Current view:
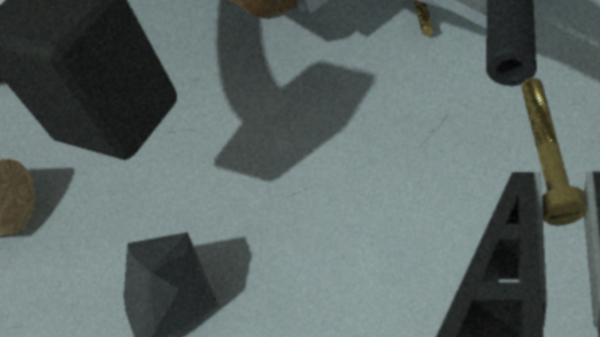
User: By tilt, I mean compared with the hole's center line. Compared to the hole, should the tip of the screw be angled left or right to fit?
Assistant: Right.

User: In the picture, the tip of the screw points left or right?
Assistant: left

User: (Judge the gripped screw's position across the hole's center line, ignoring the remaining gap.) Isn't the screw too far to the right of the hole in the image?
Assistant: Yes

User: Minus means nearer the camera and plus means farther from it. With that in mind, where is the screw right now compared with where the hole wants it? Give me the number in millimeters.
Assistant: -5.8 mm

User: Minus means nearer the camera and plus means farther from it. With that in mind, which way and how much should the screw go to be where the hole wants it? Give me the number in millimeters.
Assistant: +5.8 mm

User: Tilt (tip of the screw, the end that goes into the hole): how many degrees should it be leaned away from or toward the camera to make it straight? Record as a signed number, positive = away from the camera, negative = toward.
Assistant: 3.4°
